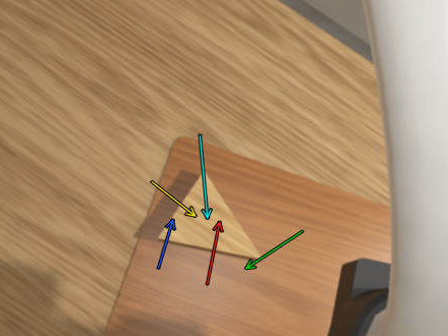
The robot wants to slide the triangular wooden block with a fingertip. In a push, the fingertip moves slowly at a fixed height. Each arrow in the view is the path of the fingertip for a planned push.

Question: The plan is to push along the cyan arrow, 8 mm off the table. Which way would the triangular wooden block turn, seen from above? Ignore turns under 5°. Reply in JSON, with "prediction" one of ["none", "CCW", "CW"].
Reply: {"prediction": "none"}

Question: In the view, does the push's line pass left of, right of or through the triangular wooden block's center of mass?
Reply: Through it

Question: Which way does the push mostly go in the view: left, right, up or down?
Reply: down
